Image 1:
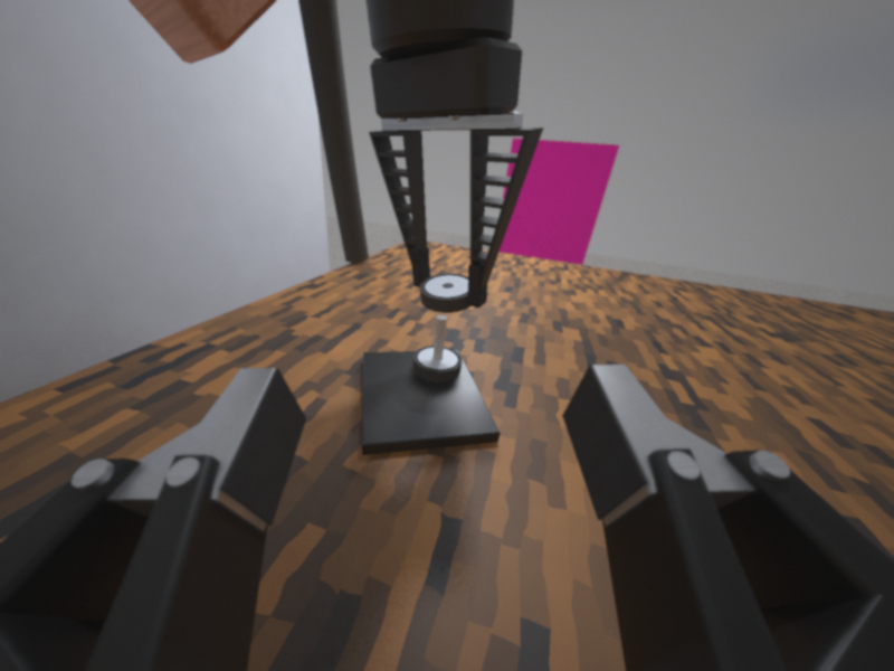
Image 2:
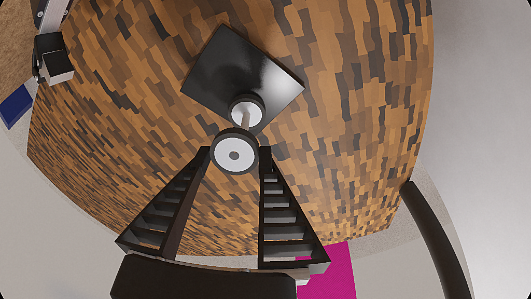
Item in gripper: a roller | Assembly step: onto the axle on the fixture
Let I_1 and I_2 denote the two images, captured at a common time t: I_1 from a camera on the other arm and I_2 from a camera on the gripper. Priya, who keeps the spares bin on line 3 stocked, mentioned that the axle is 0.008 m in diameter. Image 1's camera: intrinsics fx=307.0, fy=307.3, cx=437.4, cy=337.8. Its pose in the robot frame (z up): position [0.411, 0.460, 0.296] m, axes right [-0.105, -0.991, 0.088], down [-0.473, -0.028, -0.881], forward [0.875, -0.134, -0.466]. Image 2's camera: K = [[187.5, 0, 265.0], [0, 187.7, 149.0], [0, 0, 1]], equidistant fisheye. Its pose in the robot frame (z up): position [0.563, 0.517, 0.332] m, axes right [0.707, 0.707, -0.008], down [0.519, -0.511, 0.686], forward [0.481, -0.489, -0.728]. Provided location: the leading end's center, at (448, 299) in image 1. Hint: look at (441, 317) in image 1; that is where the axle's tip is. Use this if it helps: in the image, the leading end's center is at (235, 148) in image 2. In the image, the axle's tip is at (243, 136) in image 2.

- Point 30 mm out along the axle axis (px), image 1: (445, 279)
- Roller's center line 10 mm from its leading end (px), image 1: (448, 286)
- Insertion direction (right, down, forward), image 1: [-0.09, 0.88, 0.47]
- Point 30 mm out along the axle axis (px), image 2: (239, 160)
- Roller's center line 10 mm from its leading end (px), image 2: (234, 155)
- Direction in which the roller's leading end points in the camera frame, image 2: [0.00, -0.53, 0.85]
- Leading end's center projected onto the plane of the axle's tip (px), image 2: (238, 136)
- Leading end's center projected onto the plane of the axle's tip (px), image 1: (446, 319)

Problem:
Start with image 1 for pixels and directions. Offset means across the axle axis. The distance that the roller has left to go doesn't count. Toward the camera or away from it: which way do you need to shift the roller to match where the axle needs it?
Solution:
Away

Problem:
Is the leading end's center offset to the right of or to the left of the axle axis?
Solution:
Right

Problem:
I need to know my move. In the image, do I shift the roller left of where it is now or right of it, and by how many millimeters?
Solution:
Left of it, 3.3 mm

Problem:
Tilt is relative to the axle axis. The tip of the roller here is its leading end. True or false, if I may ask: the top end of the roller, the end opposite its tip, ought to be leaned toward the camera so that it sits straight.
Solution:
False

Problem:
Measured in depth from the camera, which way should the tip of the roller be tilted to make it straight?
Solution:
Toward the camera

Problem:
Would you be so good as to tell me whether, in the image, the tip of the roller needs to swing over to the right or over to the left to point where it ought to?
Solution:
It needs to swing 7° over to the left.

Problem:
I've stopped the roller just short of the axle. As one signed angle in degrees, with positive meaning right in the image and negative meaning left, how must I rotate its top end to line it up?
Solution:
7°

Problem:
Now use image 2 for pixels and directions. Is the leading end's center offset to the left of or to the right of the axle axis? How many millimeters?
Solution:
Left, 4.5 mm

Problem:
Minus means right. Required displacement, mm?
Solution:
-4.5 mm

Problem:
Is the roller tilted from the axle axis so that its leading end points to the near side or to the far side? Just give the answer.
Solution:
Far side
